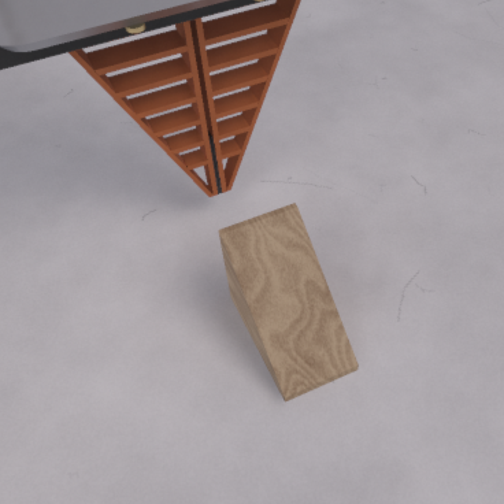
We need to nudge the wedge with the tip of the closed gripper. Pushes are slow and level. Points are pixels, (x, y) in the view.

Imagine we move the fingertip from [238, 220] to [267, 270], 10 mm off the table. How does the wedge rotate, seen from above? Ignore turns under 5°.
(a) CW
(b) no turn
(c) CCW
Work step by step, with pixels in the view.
In the view, it goes mostly down.
The center of mass is at [282, 297].
The push's line passes through the center of mass.
Pushing down, through the center of mass, slides it with almost no turn.
Answer: b
